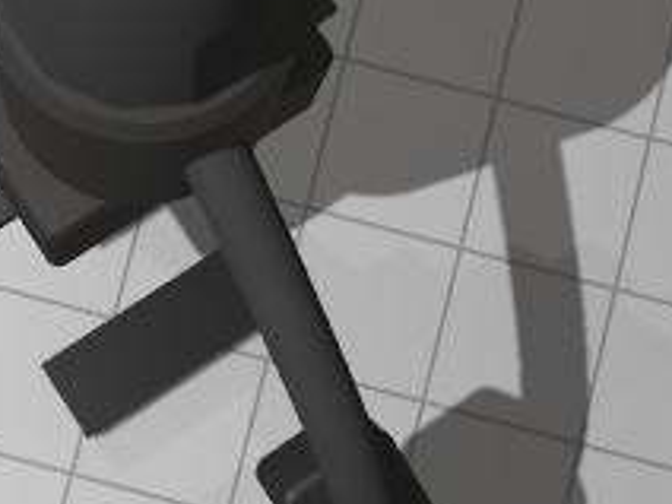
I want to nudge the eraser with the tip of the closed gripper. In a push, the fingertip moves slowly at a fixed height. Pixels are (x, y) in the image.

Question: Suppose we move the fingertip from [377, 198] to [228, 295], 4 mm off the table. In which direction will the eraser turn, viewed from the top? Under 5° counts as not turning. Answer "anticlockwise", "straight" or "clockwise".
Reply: straight
